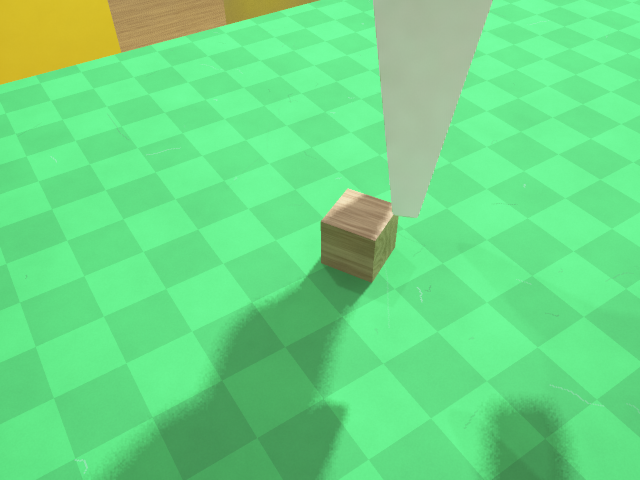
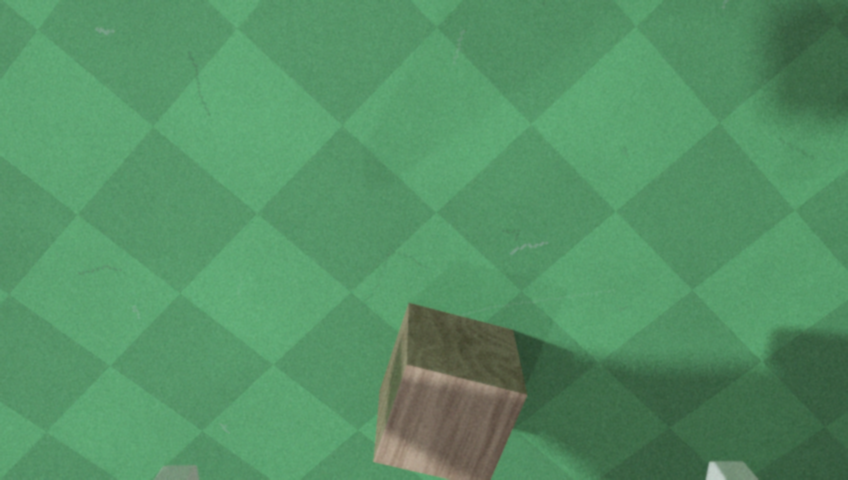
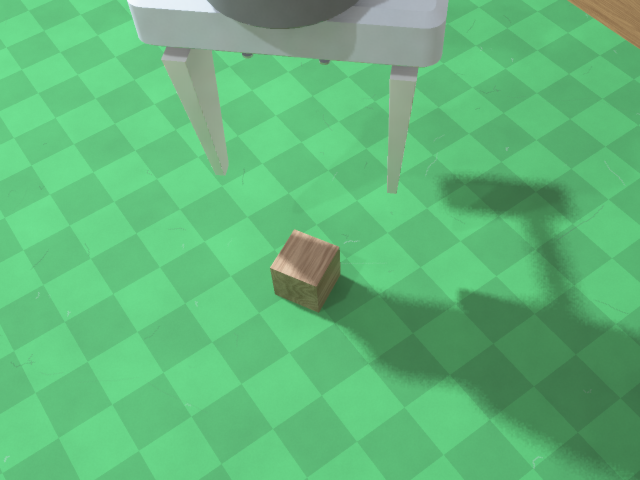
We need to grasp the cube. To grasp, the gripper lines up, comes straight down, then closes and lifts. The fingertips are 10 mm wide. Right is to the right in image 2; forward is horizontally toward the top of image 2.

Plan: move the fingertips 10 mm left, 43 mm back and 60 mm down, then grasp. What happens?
It slips out as the fingers close.
